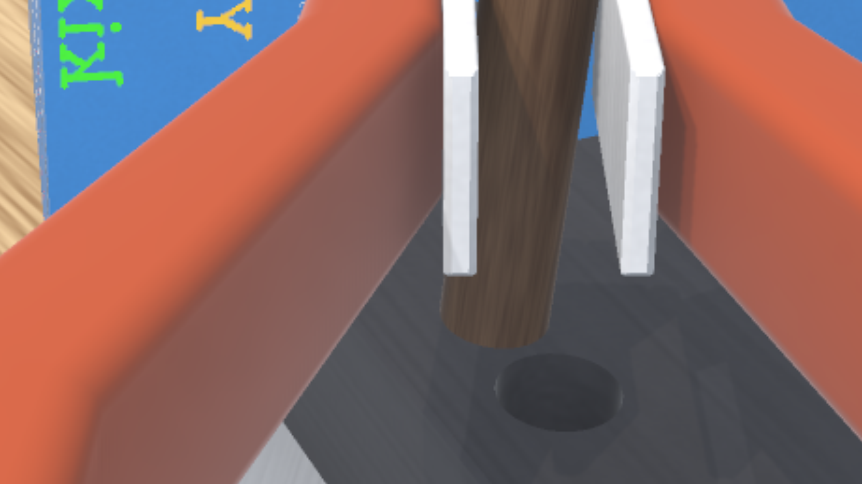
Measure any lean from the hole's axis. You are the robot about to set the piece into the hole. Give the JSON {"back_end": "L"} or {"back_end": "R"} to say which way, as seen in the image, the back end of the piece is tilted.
{"back_end": "R"}
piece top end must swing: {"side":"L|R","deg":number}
{"side":"L","deg":3}
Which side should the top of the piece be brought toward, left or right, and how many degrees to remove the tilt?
Left, 3°
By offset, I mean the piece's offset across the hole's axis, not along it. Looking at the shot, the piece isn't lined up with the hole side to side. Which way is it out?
Left
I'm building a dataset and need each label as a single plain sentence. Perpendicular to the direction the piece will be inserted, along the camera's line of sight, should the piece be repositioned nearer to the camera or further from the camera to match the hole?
It should be repositioned further from the camera.
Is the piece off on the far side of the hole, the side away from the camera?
No
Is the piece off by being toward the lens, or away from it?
Toward the lens, 2.1 mm.
